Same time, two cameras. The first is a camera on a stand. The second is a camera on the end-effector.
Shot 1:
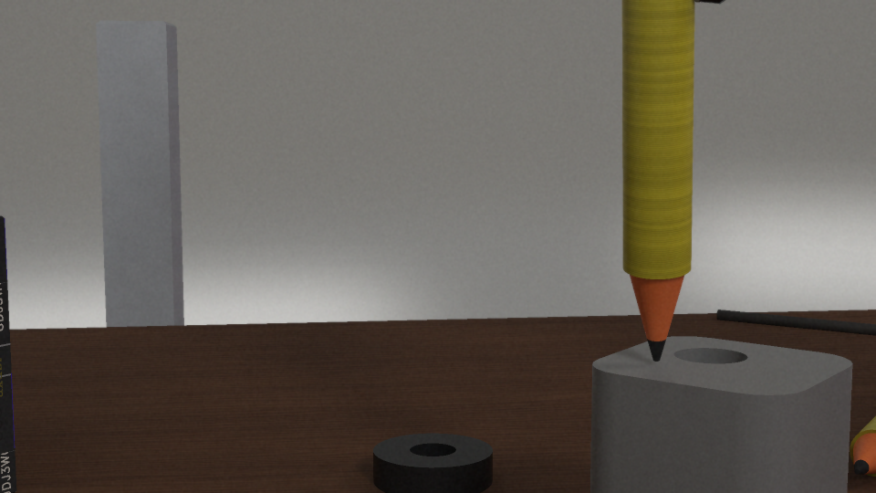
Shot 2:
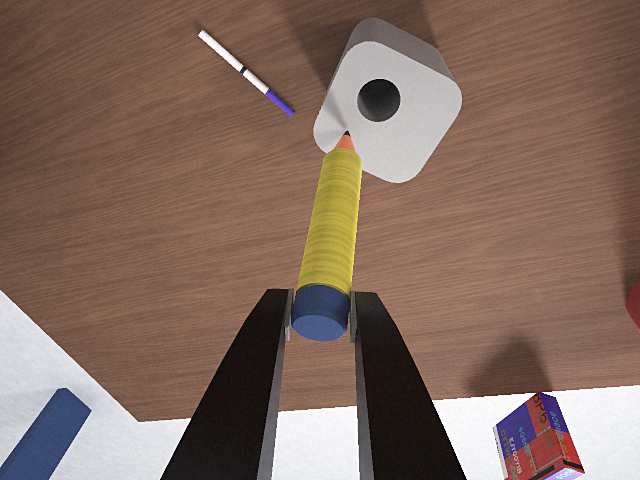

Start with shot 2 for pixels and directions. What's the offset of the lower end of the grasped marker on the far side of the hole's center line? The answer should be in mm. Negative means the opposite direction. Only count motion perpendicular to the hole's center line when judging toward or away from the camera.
14.3
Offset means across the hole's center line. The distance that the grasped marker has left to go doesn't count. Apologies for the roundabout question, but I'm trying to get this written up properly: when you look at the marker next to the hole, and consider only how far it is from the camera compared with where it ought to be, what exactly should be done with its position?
Move it closer to the camera
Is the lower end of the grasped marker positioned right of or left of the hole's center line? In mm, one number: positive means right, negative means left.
-11.9
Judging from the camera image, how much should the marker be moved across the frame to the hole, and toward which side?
11.9 mm toward the right
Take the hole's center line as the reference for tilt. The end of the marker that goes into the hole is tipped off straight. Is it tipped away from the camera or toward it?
toward
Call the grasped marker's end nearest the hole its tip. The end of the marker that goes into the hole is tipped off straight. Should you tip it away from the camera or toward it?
away
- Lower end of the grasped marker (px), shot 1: (656, 360)
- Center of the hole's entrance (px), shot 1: (710, 355)
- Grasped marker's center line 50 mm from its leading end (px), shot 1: (657, 160)
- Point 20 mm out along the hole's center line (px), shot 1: (712, 276)
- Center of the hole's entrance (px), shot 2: (378, 101)
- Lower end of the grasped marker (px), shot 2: (347, 132)
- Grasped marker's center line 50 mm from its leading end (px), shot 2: (335, 209)
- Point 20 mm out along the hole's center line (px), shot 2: (378, 117)
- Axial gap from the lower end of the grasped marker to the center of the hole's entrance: 1.3 mm
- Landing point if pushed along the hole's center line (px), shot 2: (347, 131)
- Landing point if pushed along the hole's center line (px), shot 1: (656, 365)
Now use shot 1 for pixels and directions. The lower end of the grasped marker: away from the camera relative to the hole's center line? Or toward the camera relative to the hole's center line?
Toward
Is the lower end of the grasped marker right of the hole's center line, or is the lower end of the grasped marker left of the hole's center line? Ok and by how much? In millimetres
Left, 13.0 mm
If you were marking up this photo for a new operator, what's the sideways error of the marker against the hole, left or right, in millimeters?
Left, 13.0 mm
